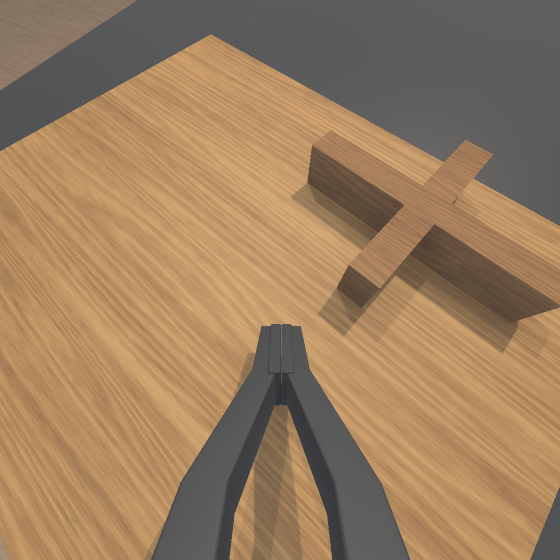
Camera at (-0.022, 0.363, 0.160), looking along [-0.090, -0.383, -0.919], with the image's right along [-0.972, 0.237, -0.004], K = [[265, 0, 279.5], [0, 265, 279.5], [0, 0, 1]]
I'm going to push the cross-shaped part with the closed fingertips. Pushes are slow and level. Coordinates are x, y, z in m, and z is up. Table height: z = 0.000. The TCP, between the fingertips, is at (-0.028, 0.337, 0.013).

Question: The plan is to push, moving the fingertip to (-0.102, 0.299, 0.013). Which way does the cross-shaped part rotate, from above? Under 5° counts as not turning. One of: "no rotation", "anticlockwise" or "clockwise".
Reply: no rotation
